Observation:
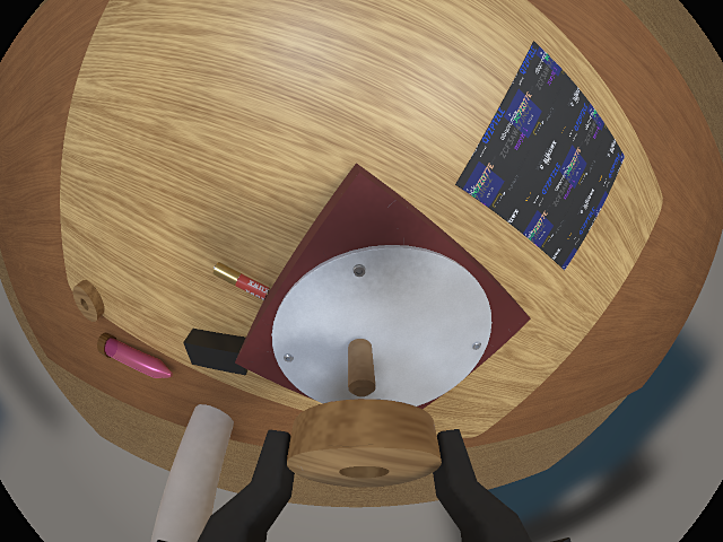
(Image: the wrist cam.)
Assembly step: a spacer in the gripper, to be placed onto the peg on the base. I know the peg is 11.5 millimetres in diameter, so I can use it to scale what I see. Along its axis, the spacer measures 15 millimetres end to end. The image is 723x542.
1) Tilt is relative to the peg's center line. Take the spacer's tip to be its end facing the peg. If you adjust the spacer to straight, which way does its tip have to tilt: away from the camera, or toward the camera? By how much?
Away from the camera, 3 degrees
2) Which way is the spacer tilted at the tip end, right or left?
Right
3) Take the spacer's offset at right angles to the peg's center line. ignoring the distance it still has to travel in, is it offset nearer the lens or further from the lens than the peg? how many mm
nearer the lens, 4.0 mm
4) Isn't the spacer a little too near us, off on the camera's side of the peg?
Yes
